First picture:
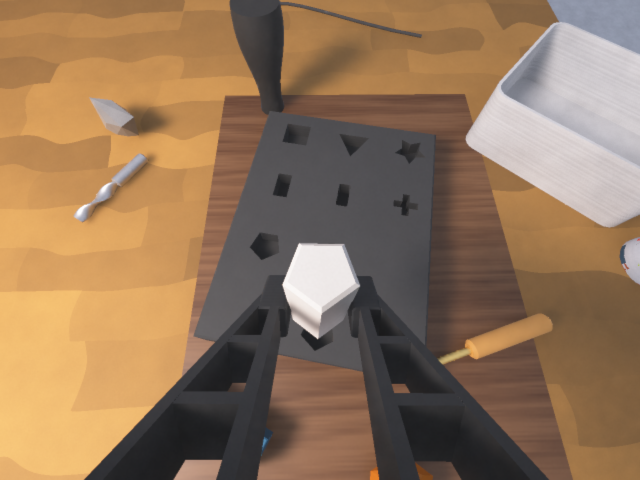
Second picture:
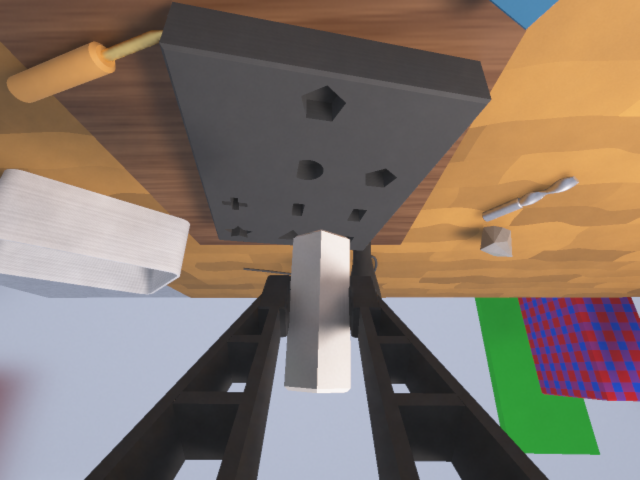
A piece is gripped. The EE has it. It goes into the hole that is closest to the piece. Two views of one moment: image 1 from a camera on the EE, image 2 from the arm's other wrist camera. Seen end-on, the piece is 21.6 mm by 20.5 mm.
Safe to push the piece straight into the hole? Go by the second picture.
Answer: Not yet. Twist the piece 10.2 degrees clockwise, as seen from its rear end. Then guide it straight in.
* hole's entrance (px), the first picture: (318, 332)
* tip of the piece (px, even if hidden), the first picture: (318, 312)
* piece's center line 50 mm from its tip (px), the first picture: (321, 276)
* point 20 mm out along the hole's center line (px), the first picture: (318, 328)
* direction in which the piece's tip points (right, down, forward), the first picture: [-0.02, 0.42, 0.91]
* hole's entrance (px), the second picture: (322, 105)
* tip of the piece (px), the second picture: (321, 239)
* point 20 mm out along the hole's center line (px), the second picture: (322, 137)
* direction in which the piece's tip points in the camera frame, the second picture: [0.03, -0.93, 0.37]
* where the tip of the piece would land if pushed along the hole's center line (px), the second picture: (322, 105)
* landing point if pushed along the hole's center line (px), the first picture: (318, 332)
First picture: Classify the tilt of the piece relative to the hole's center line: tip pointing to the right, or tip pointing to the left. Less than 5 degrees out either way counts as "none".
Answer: none
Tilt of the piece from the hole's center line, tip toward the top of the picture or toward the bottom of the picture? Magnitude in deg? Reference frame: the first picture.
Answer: down, 1.5 degrees
